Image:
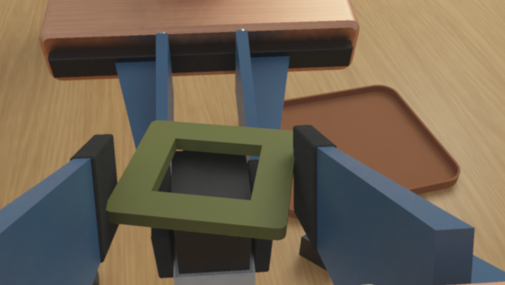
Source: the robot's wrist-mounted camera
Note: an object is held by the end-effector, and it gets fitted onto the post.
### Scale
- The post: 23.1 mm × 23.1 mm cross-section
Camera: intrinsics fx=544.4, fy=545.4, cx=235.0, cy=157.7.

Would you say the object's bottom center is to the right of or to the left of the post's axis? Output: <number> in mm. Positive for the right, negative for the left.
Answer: 0.1
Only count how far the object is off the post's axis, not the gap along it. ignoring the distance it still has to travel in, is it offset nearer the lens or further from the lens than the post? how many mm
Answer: nearer the lens, 5.8 mm
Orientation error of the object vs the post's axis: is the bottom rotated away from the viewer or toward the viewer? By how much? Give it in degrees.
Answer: 9° toward
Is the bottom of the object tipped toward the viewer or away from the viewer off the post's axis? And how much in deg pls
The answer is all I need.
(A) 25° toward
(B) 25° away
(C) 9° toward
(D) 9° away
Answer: C
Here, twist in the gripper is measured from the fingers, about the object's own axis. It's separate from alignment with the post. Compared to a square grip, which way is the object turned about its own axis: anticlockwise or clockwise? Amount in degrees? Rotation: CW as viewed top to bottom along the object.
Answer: 13° clockwise
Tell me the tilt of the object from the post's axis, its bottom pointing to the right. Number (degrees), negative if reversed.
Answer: 0
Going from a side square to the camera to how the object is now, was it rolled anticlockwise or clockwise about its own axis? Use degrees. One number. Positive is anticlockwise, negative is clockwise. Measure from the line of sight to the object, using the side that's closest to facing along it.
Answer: -12
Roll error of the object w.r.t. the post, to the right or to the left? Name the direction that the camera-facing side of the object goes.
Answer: Left
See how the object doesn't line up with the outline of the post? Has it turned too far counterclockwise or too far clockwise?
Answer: clockwise
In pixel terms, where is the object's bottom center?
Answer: [210, 178]
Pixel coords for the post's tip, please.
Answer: [210, 174]
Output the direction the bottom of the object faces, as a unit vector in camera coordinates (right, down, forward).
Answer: [0.00, 0.83, 0.56]
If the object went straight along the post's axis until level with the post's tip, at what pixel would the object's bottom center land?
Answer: [210, 188]
